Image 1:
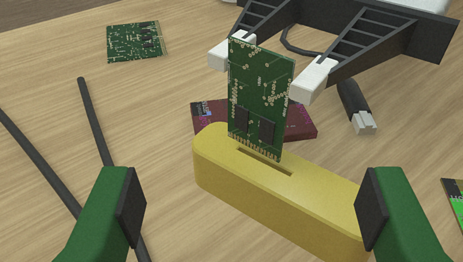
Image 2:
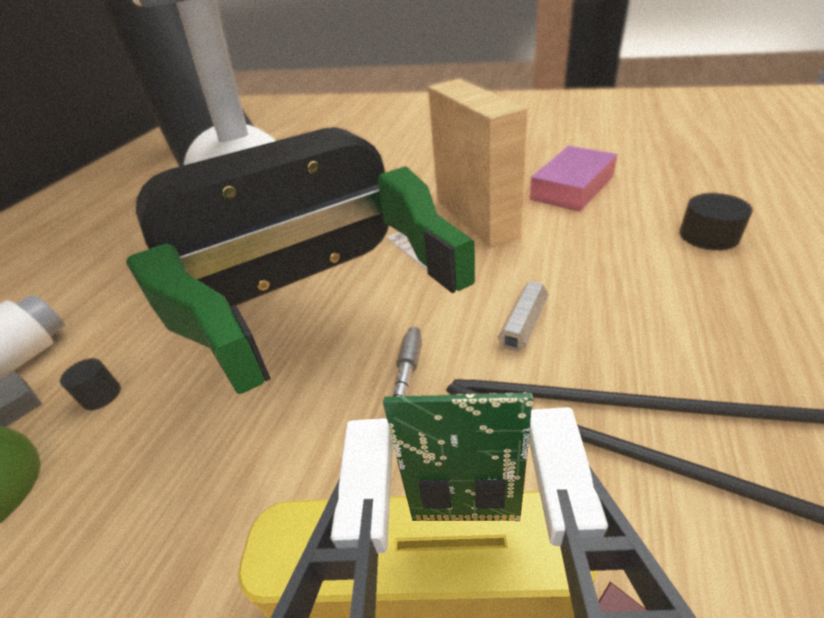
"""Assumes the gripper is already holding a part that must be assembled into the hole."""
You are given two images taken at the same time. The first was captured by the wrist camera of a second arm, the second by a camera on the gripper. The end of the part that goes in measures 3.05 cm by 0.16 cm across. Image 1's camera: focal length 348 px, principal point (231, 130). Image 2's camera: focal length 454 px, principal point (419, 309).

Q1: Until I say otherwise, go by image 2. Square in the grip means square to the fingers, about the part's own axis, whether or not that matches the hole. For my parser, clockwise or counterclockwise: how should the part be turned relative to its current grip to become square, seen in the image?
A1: counterclockwise
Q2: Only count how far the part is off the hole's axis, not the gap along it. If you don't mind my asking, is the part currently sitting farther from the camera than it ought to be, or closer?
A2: farther
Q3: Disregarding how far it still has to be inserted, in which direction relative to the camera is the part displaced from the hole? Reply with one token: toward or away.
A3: away
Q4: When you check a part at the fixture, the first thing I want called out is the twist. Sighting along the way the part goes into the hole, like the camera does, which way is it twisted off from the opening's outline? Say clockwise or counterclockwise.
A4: clockwise
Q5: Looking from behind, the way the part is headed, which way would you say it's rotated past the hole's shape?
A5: Clockwise.
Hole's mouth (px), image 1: (263, 160)
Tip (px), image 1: (253, 148)
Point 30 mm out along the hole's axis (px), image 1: (268, 115)
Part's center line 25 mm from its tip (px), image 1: (255, 109)
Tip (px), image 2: (465, 518)
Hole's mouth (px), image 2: (450, 543)
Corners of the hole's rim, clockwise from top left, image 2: (396, 540), (503, 536), (505, 545), (396, 549)
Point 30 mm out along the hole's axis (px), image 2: (443, 493)
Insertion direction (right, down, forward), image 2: [0.10, 0.75, 0.66]
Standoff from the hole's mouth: 8.4 mm
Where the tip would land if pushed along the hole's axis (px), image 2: (466, 531)
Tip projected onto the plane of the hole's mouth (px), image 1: (252, 159)
